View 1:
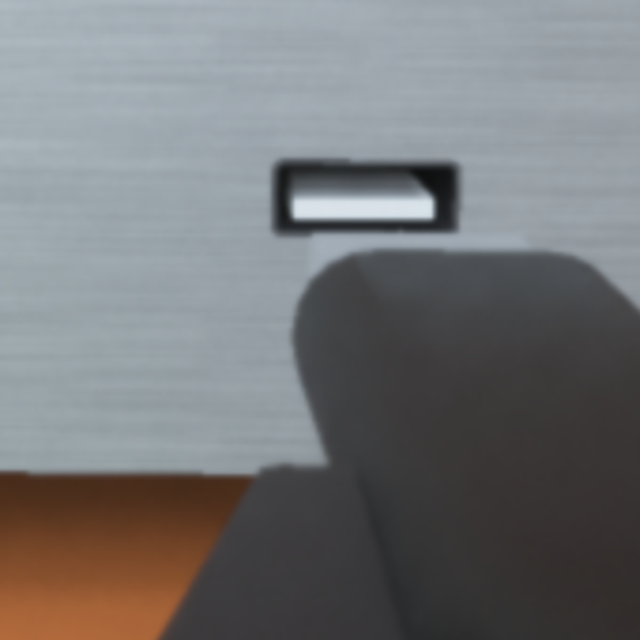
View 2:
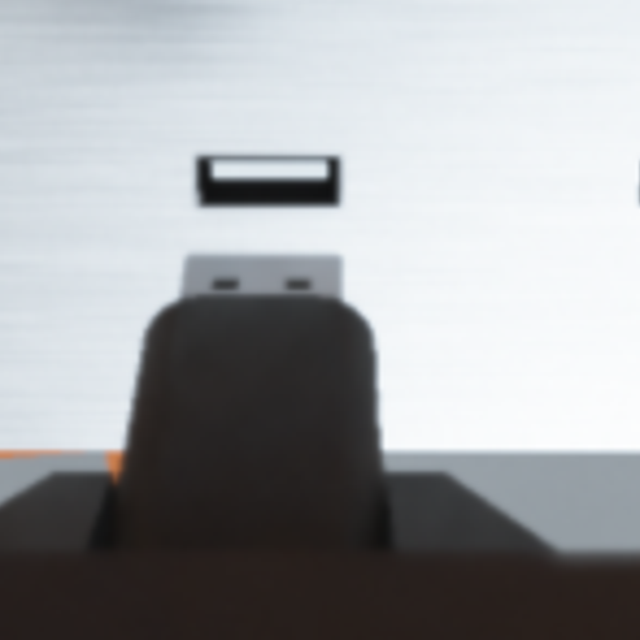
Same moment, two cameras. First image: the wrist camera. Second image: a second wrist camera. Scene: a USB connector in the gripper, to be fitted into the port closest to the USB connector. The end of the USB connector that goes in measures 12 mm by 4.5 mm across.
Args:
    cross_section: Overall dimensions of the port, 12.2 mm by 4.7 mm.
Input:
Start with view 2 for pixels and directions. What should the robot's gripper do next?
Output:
It's lined up and straight, so slide it straight in.
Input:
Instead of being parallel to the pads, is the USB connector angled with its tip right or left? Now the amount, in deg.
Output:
0°
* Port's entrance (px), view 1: (365, 198)
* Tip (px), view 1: (414, 270)
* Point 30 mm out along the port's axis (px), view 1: (449, 322)
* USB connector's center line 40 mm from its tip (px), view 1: (617, 576)
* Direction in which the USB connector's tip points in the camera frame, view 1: [0.01, -0.16, 0.99]
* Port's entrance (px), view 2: (269, 182)
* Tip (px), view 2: (264, 280)
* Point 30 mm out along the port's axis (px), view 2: (259, 338)
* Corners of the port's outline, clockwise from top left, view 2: (195, 156), (341, 156), (341, 208), (197, 208)
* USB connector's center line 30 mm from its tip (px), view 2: (252, 474)
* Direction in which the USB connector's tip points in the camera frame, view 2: [0.00, -0.51, 0.86]
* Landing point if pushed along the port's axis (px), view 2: (269, 182)
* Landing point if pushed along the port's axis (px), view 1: (364, 197)
